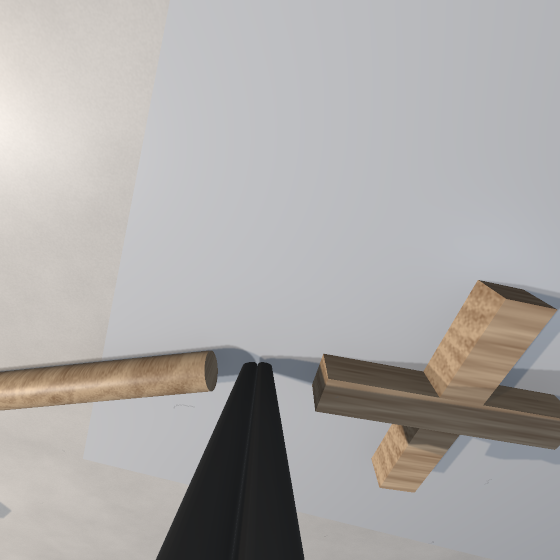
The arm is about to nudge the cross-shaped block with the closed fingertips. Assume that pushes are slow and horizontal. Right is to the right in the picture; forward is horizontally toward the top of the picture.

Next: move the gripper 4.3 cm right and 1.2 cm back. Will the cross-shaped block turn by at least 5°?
No

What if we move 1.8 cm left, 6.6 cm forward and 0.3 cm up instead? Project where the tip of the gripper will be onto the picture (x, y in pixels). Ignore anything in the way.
[198, 226]
